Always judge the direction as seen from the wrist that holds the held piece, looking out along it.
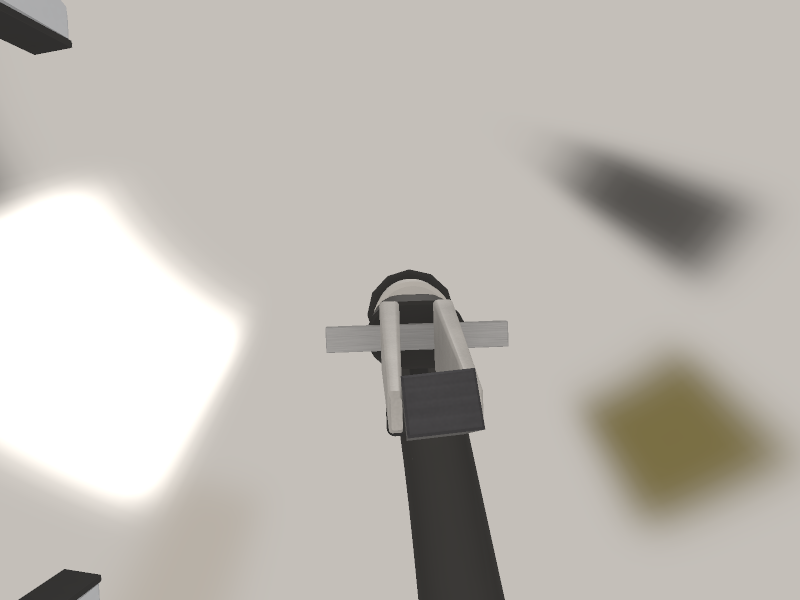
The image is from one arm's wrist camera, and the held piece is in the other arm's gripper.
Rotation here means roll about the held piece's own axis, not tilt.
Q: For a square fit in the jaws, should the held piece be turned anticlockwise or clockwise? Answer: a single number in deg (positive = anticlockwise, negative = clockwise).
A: 4
